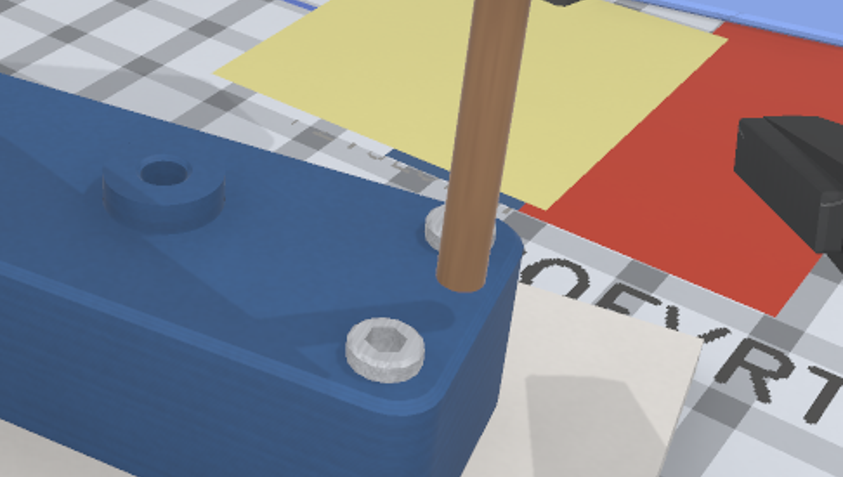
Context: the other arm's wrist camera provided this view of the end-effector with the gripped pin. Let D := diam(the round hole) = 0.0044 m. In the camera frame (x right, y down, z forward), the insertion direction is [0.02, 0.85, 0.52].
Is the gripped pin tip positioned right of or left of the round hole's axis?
right
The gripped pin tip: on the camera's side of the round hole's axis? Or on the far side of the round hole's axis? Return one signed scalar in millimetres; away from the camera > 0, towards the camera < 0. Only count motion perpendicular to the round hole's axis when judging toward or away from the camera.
-13.6
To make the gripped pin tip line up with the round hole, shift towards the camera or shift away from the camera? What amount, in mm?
away, 13.6 mm
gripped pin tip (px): [460, 277]
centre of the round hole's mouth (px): [163, 169]
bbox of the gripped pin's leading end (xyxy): [435, 262, 485, 292]
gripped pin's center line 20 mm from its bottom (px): [492, 69]
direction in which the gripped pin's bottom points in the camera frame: [0.01, 0.85, 0.53]
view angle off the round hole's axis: 56°
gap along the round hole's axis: 0.6 mm
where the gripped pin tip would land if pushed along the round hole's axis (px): [459, 282]
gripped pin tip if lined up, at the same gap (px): [163, 164]
